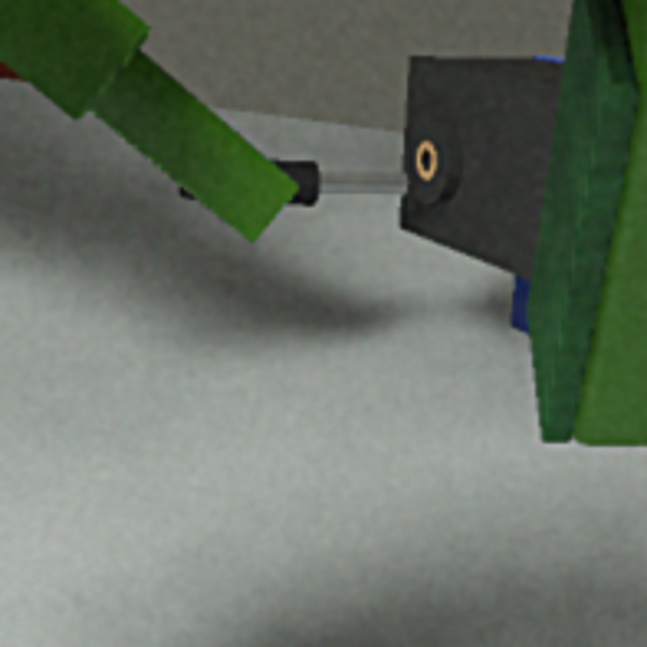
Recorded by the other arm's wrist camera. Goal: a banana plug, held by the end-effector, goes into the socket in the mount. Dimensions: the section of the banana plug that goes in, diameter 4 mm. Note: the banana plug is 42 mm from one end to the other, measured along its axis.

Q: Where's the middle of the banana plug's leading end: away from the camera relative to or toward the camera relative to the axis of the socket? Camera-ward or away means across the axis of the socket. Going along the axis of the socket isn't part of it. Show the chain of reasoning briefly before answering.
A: Leading end at (407, 183), socket at (426, 160)
Gap along the axis ≈ 2.3 mm
Pushed straight in, it lands at (418, 183)
Its miss has a component of 8.2 px away from the camera
Scale that way ≈ 2.65 px/mm
Offset = 8.2 / 2.65 = 3.1 mm
Answer: Away
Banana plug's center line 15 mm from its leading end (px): (329, 183)
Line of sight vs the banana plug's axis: 70°
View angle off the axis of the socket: 61°
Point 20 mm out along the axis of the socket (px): (327, 162)
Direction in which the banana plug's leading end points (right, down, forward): [0.96, -0.02, 0.29]
